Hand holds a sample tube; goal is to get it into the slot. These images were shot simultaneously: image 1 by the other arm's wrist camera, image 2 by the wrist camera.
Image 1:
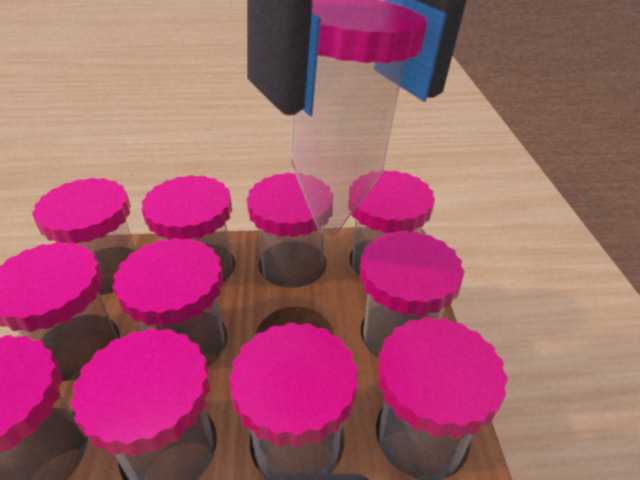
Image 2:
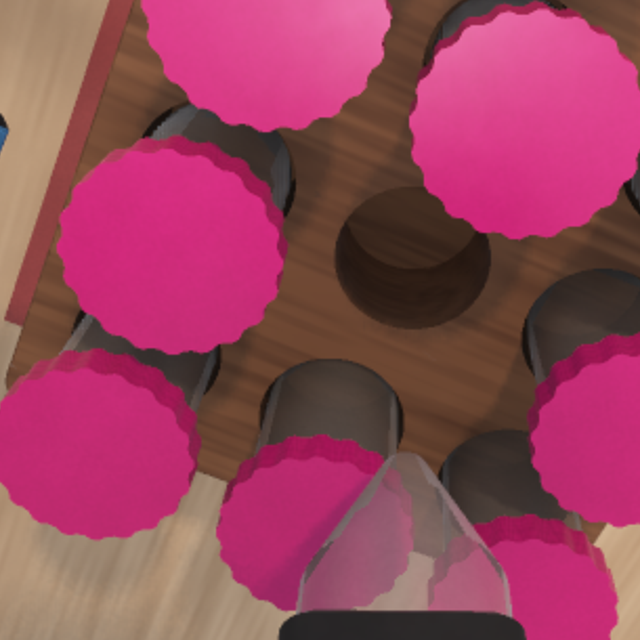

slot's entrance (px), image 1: (294, 336)
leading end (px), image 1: (328, 228)
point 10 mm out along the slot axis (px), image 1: (293, 318)
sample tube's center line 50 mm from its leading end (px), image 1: (349, 64)
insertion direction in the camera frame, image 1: [-0.01, 0.75, 0.66]
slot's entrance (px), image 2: (412, 260)
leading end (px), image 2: (405, 469)
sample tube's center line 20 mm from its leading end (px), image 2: (404, 577)
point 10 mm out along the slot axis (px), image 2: (412, 283)
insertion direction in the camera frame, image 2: [0.01, -0.39, 0.92]
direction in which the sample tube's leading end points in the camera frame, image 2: [0.00, -0.48, 0.88]
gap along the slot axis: 46.5 mm
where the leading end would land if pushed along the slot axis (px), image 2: (408, 320)
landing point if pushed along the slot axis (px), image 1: (325, 325)
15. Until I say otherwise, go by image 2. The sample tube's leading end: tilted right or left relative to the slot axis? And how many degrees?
0°
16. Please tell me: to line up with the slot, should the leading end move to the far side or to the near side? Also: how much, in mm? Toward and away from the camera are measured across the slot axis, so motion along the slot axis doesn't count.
near side, 12.5 mm
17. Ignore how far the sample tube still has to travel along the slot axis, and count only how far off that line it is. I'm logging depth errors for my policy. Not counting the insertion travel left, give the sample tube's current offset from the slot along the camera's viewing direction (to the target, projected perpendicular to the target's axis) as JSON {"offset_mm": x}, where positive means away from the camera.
{"offset_mm": 12.5}
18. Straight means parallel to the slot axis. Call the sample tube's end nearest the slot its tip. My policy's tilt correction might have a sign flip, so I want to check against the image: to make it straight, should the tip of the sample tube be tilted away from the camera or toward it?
The tip should be tilted away from the camera.
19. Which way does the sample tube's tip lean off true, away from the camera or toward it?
Toward
